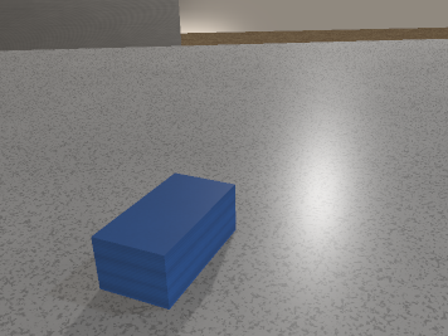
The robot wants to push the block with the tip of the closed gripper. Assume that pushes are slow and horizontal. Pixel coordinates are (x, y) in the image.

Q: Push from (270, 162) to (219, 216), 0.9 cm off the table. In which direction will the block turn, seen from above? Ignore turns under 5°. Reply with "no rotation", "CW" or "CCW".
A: CW
